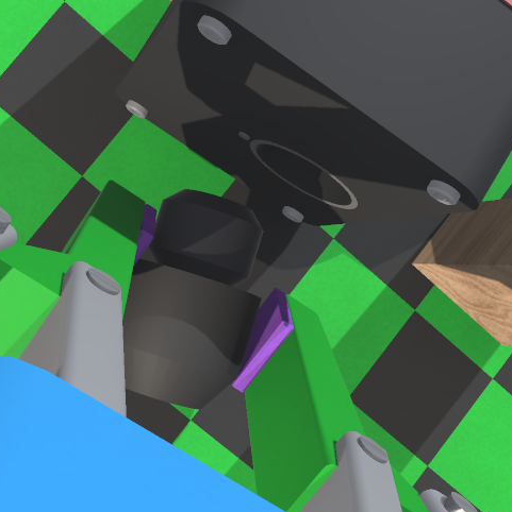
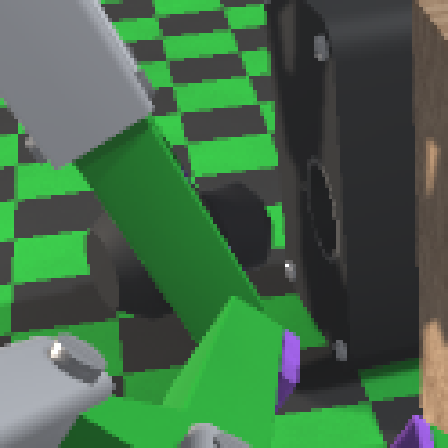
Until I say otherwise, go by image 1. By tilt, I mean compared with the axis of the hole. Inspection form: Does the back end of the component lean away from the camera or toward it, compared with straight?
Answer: The back end leans 3° away from the camera.
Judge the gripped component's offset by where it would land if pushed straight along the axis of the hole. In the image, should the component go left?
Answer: No
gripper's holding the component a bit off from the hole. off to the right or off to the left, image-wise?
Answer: to the left
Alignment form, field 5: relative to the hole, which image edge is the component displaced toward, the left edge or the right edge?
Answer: Left edge
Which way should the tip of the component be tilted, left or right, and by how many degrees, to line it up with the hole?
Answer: Right, 14 degrees
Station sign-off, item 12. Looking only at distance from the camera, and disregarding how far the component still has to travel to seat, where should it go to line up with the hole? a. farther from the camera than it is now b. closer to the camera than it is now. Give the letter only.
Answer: b
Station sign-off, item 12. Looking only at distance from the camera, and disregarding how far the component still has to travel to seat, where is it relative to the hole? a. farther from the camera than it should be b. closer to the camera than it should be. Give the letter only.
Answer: a
